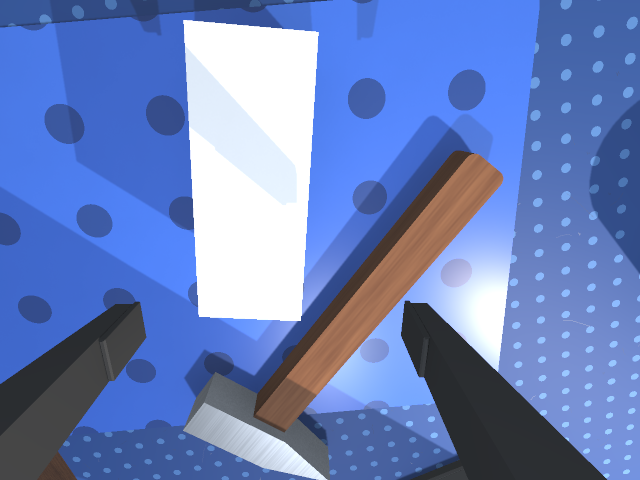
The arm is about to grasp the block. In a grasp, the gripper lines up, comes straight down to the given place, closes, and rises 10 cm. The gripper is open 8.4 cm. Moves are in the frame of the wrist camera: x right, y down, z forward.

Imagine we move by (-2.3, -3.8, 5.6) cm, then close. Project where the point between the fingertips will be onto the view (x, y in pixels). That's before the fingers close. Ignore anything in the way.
(242, 214)

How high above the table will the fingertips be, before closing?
4.2 cm

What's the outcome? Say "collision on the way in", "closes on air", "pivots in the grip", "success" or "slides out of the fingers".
success

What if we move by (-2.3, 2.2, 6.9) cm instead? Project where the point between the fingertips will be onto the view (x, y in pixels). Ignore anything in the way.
(247, 331)

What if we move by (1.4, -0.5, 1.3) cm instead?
(317, 296)

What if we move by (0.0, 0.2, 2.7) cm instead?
(283, 308)

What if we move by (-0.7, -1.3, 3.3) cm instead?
(269, 270)
